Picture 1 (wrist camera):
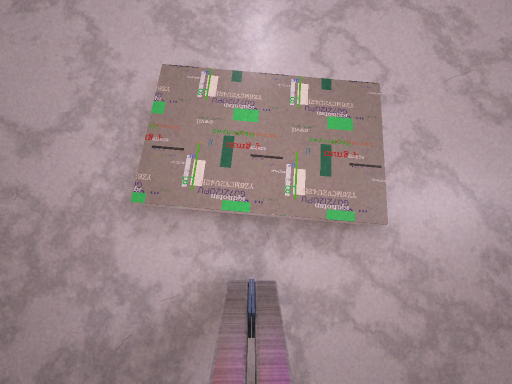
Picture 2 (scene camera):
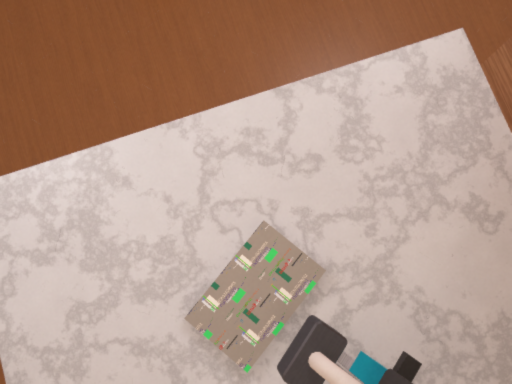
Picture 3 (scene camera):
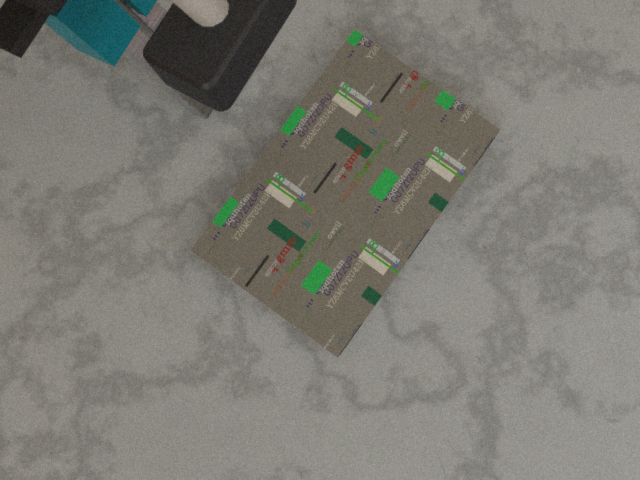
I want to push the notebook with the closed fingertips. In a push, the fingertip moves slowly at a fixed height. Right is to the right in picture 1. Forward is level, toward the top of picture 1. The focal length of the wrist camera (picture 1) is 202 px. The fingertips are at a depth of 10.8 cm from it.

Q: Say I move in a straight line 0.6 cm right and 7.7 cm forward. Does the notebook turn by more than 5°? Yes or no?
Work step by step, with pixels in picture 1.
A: The push goes from (251, 290) to (262, 155).
In picture 1, it goes mostly up.
The center of mass is at (265, 142).
The push's line passes through the center of mass.
Pushing up, through the center of mass, slides it with almost no turn.
Answer: No
